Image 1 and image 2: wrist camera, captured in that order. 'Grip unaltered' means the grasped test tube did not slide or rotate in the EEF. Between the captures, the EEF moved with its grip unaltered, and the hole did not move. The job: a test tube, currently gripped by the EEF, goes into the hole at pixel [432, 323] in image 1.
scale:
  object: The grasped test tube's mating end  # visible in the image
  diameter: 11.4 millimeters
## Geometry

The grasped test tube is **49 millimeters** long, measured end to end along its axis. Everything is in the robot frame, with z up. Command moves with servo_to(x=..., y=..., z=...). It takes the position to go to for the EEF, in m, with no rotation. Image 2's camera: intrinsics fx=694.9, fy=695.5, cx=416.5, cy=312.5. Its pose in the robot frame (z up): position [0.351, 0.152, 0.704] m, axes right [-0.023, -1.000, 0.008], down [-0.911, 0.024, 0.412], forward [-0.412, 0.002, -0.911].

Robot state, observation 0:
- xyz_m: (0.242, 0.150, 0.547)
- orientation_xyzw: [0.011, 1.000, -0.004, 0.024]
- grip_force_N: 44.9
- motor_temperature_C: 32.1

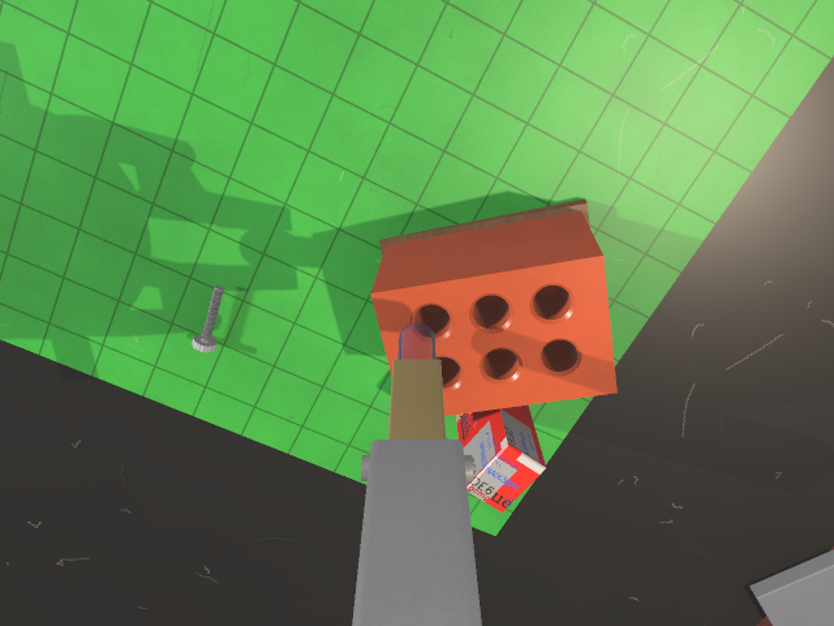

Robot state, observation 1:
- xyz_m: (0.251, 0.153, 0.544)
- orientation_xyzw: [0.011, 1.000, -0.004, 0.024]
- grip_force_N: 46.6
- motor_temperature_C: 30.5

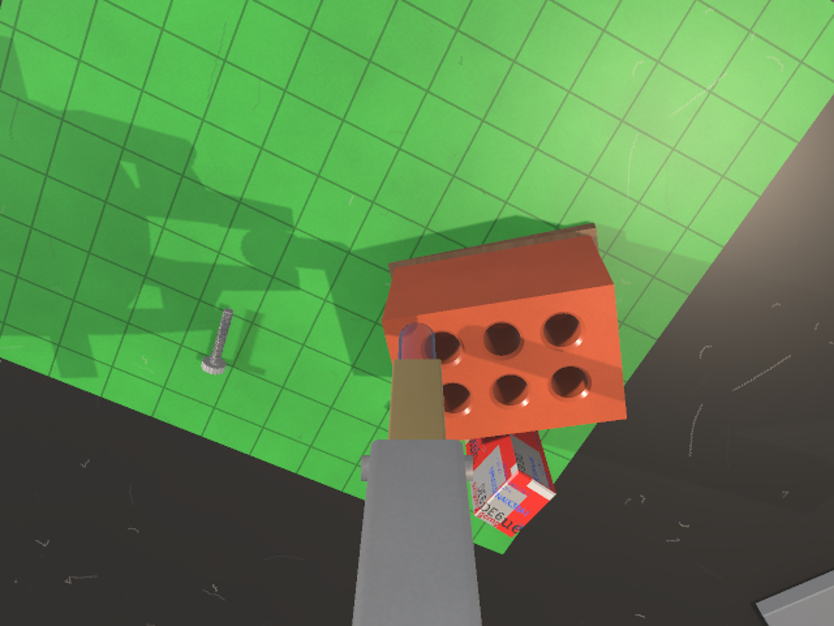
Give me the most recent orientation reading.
[0.011, 1.000, -0.004, 0.024]
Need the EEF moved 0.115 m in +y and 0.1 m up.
servo_to(x=0.251, y=0.268, z=0.644)
